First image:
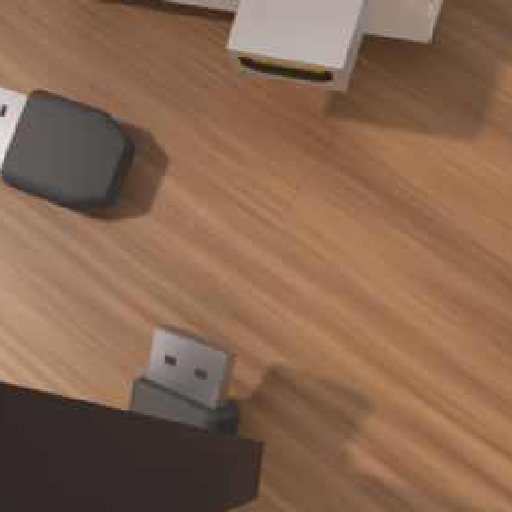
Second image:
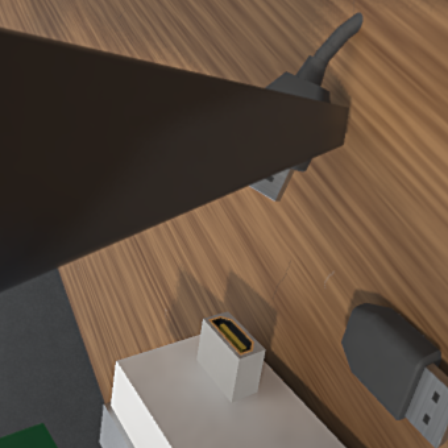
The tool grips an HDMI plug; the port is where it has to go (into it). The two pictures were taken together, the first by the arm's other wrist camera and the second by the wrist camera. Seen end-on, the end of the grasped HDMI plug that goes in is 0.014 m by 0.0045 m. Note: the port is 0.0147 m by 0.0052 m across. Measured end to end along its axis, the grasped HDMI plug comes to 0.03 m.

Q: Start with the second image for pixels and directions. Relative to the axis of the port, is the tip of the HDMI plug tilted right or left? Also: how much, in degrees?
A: 15.5° left
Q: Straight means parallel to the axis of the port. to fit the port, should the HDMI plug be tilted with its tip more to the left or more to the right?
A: right
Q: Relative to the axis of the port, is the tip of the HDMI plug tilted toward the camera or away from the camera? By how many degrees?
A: 12.9° toward
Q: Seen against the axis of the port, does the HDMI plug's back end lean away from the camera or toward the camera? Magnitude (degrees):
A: 12.9° away
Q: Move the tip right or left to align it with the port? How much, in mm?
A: 0.5 mm right
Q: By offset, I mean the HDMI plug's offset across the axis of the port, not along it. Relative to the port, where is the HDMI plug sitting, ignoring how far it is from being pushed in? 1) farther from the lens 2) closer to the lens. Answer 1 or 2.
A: 2
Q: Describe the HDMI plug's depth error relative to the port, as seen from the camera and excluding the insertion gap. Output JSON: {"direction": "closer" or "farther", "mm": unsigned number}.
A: {"direction": "closer", "mm": 1.3}
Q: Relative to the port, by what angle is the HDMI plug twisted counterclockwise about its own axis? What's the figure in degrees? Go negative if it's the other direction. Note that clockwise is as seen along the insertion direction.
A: 18.4
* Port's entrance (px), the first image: (286, 70)
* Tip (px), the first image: (199, 339)
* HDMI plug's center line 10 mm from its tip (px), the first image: (186, 398)
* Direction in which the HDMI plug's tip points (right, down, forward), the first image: [0.18, -0.90, -0.39]
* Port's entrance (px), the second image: (233, 333)
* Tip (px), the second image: (256, 188)
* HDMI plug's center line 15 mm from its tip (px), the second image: (282, 134)
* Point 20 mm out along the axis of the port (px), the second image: (244, 268)
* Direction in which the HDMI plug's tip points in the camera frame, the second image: [-0.43, 0.90, 0.03]
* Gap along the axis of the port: 43.1 mm
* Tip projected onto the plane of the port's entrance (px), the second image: (231, 336)
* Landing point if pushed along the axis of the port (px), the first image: (281, 66)
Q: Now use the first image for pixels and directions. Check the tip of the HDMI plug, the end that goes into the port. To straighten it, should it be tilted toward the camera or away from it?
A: Away from it
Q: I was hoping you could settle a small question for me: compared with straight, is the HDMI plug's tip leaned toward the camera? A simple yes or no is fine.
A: Yes
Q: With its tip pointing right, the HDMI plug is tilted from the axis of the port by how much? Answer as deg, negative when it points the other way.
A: -4.3
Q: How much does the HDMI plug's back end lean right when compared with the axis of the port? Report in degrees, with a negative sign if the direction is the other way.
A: 4.3
